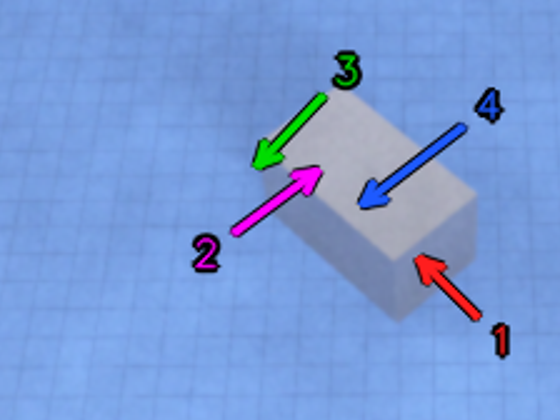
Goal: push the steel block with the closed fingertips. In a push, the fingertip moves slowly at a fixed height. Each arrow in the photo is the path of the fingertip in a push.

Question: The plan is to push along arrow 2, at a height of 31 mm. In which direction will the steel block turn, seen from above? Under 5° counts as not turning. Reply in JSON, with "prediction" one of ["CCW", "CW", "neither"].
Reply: {"prediction": "CW"}
